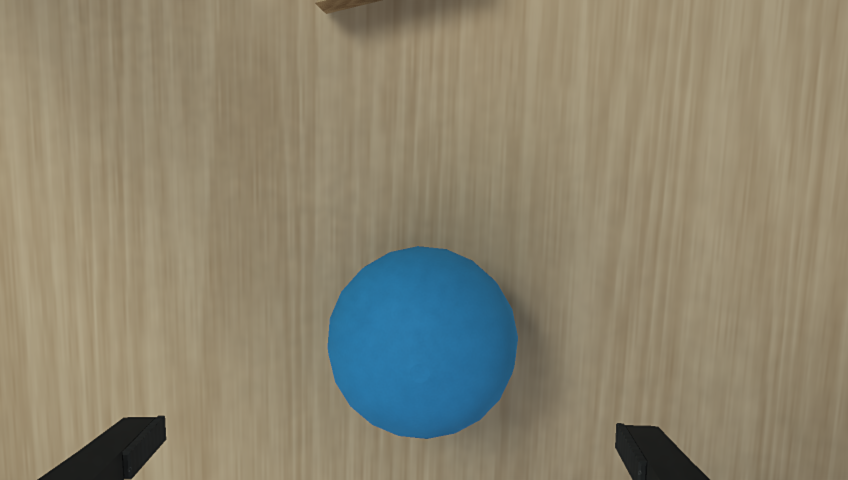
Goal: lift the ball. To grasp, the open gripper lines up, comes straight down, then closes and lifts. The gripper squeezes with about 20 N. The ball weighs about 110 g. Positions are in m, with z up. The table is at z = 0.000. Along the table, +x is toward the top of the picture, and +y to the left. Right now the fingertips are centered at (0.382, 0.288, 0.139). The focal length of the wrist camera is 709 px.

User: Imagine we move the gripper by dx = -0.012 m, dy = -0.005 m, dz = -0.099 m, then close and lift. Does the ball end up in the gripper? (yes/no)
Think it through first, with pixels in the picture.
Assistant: Open fingertips: (286, 344) and (562, 348)
Their height above the table: 0.040 m
Way in: clear.
The fingers overlap it by 0.029 m from their tips.
Width at the pads: 0.067 m
Once gripped, the pads press on it about 10° from head-on.
Weight: about 110 g
Center of mass: (422, 340), 0.001 m horizontally from the middle of where it's gripped
The pads can hold that.
Answer: yes

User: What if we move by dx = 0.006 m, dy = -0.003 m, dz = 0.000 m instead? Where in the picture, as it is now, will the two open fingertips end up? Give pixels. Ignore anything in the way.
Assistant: (178, 403) and (630, 410)

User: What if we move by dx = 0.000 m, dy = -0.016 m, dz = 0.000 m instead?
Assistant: (237, 428) and (688, 435)

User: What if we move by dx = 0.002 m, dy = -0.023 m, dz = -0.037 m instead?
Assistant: (300, 362) and (666, 367)

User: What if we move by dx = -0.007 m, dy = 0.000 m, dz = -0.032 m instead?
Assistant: (213, 402) and (584, 408)
